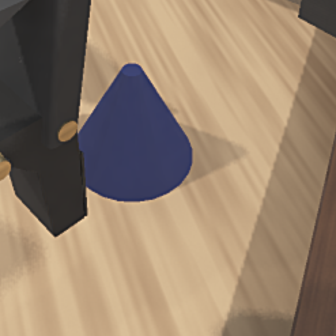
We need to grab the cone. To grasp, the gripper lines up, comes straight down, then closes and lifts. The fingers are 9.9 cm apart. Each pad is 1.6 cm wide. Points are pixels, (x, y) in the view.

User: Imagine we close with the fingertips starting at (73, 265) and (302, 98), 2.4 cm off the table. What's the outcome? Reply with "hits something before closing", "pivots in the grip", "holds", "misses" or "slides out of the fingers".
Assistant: misses
